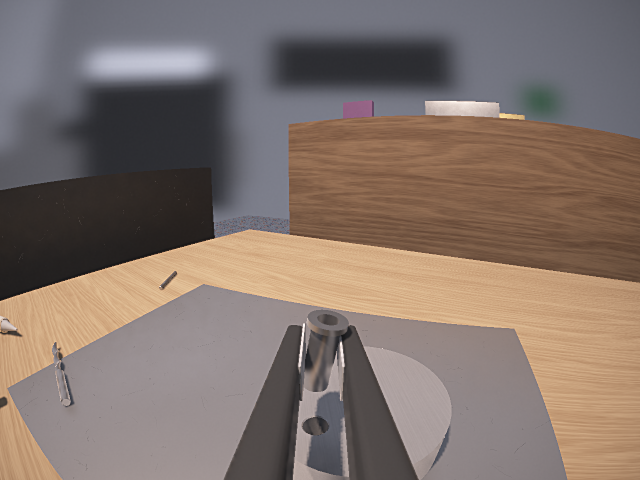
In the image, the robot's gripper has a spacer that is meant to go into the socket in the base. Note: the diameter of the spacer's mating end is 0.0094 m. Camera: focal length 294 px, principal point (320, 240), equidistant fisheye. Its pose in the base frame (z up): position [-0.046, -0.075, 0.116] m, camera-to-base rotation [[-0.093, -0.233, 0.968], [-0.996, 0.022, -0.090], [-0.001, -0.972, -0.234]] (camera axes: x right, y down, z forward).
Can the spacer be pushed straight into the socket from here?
No. Swing the spacer's top 9.7° left, pivoting on its bottom. Then slide it straight in.
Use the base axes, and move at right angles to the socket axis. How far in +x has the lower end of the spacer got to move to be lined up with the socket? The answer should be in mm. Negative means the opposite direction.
0.0
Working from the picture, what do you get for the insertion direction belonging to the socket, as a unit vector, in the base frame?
[0.00, 0.00, -1.00]
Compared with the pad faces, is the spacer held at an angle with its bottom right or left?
Left
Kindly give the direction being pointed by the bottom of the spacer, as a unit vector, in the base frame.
[0.01, 0.17, -0.99]
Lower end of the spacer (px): (314, 383)
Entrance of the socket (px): (315, 425)
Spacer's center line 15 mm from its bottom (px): (322, 348)
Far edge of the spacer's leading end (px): (314, 374)
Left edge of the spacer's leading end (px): (301, 381)
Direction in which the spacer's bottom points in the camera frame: [-0.17, 0.96, 0.23]
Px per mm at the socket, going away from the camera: 1.8
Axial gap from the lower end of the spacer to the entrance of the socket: 23.1 mm
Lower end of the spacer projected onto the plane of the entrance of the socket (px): (315, 425)
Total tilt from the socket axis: 9.7°
